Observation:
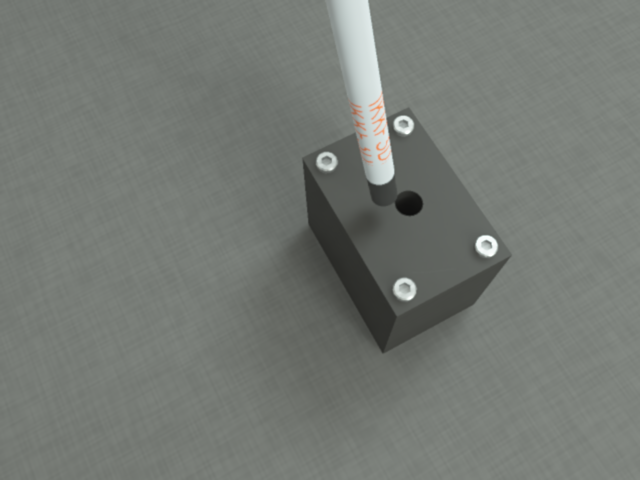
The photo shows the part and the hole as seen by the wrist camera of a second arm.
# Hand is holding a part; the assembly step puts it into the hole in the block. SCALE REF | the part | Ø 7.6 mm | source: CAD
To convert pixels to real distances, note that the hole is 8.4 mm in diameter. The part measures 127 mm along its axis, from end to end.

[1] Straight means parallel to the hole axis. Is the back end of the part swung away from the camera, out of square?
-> Yes
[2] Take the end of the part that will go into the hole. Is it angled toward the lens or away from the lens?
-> Toward the lens
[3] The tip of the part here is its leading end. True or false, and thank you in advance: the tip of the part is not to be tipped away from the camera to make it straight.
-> False
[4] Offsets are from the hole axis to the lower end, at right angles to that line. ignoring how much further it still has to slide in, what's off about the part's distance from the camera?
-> it's too close
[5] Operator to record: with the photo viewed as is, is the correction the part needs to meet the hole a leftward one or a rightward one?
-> Rightward
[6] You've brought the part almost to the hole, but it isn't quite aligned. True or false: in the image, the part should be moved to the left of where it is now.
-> False
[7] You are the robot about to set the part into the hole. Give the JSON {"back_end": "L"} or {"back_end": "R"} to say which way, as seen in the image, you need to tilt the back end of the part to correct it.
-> {"back_end": "R"}
